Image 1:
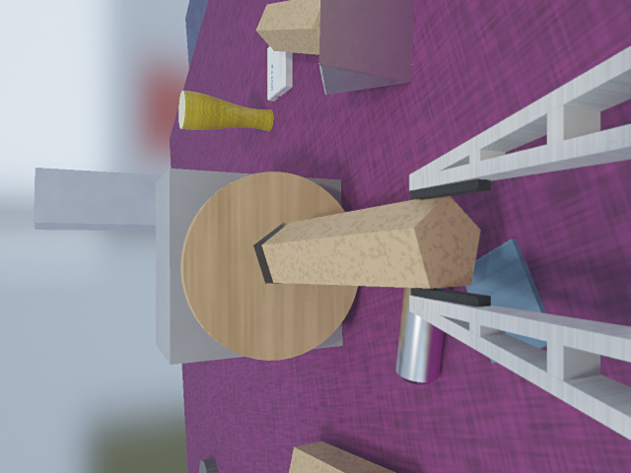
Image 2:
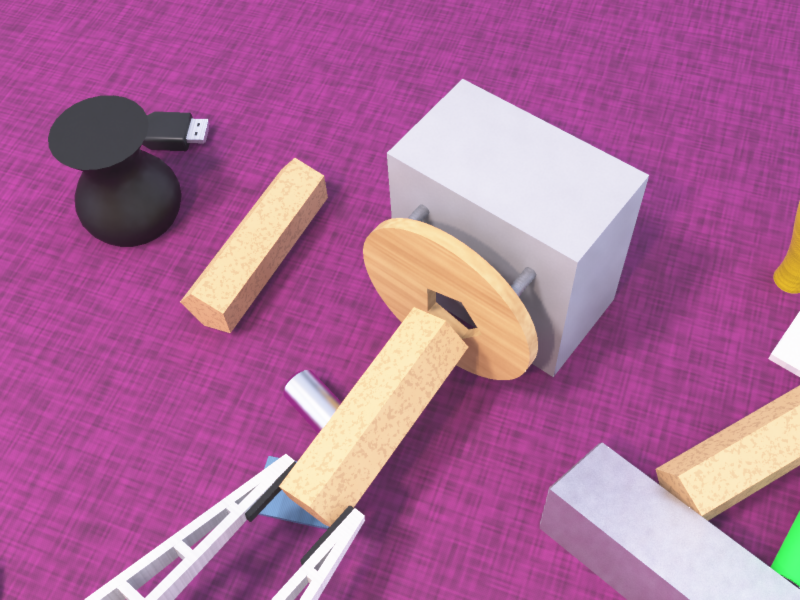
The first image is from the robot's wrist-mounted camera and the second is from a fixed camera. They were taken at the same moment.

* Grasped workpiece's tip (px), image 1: x=290, y=255
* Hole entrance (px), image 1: x=284, y=255
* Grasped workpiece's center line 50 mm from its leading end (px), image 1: x=366, y=250
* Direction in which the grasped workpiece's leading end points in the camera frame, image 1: [-0.55, 0.06, 0.84]
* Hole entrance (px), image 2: x=451, y=315
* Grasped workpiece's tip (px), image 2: x=439, y=329
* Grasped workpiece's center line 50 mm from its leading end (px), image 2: x=363, y=432
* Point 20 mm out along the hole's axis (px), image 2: x=420, y=350
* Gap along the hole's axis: 8.5 mm
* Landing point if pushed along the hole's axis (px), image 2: x=452, y=314
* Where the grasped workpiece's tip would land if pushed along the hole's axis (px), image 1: x=282, y=255
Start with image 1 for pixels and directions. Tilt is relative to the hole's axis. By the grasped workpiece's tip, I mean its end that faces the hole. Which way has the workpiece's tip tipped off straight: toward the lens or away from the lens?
Toward the lens, by 7°.
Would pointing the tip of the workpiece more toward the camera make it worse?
Yes
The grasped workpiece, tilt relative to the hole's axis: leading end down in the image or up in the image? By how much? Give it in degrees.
Down, 3 deg
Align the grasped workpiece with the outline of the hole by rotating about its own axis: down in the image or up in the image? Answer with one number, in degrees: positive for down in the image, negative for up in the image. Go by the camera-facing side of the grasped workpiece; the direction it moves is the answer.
0
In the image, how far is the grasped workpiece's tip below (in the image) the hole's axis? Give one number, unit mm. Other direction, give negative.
-0.3
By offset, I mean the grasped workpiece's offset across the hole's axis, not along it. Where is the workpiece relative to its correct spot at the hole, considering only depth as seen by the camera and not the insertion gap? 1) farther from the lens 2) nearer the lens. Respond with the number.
2
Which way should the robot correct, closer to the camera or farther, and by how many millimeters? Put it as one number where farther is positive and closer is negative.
+0.8 mm
